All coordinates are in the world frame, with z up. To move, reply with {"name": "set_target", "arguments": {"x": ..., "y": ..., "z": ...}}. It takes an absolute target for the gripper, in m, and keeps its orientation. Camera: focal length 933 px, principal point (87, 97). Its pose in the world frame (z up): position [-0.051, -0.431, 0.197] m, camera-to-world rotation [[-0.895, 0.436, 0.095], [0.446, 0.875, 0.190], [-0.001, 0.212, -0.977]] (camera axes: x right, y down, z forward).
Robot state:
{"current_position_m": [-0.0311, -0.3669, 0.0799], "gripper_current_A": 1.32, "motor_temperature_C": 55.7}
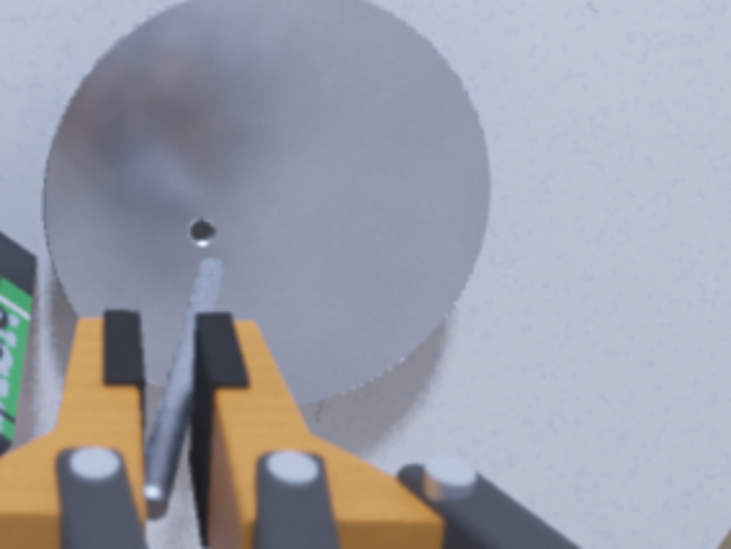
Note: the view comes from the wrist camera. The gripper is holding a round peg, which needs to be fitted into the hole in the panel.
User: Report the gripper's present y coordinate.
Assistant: -0.3669
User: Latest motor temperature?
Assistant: 55.7 C
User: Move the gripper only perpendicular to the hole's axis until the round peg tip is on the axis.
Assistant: {"name": "set_target", "arguments": {"x": -0.0315, "y": -0.3678, "z": 0.0799}}
